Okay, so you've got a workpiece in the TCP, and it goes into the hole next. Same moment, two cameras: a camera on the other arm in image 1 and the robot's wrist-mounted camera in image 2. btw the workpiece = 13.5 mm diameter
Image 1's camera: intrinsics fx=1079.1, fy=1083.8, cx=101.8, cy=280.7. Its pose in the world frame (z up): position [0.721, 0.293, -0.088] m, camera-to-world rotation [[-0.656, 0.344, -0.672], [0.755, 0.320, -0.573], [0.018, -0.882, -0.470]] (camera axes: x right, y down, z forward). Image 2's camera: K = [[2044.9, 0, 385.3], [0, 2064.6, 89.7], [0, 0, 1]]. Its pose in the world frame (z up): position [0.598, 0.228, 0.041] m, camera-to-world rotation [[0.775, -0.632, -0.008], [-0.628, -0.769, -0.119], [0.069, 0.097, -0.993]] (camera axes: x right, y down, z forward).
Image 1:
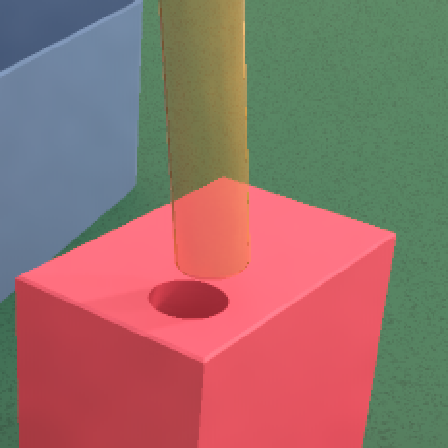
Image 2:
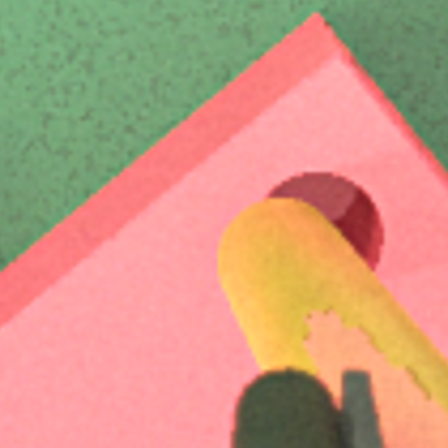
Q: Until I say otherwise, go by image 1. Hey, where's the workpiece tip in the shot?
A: (212,264)

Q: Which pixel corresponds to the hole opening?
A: (188,299)

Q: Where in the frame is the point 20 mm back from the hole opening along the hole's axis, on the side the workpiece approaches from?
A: (194,197)

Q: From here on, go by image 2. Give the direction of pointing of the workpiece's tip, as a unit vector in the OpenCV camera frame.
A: [-0.17, -0.11, 0.98]

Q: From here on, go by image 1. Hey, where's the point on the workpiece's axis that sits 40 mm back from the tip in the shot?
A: (203,45)

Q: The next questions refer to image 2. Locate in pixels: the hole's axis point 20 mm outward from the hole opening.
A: (324,271)

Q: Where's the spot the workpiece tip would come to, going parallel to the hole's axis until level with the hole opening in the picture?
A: (277,248)

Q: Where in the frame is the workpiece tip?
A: (278,258)

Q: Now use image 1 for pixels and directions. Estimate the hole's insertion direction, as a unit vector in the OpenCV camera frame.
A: [-0.02, 0.88, 0.47]

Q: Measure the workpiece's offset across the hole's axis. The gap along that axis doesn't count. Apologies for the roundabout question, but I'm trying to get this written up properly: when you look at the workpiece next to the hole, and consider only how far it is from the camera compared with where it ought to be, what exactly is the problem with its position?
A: It's too far from the camera

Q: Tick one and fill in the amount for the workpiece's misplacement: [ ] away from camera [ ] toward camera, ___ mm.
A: Away from camera, 2 mm

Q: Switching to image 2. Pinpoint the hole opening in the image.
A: (317,237)

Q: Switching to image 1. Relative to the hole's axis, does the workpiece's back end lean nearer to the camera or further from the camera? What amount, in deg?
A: Nearer, 1 degree

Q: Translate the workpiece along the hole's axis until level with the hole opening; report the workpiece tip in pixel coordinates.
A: (210,294)

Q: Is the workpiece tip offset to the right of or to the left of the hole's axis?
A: Right

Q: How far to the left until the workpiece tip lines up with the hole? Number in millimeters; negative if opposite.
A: +4

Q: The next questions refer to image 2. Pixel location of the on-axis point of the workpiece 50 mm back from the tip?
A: (350,370)

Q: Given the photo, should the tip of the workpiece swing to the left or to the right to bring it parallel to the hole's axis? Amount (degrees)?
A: Right, 6 degrees

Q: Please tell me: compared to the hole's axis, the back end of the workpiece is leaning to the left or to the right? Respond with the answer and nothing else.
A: Right
